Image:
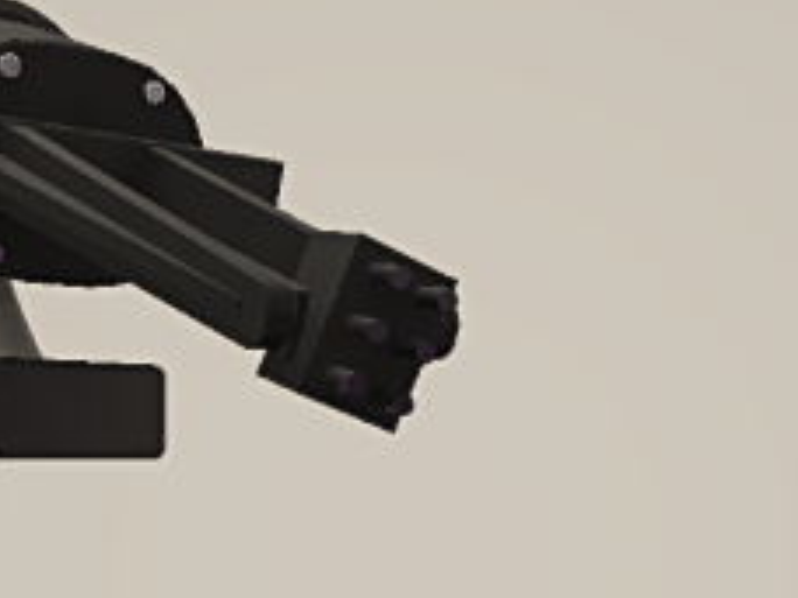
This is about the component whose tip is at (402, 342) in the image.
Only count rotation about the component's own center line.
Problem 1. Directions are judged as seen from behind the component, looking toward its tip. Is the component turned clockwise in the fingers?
no
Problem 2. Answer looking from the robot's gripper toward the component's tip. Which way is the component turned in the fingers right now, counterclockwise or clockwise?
counterclockwise
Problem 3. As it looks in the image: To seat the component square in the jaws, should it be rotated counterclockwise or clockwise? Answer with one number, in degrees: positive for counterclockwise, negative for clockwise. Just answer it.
+18.1
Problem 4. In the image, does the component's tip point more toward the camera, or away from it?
toward
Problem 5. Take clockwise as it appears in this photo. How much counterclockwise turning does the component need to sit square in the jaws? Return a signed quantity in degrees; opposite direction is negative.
+18.1
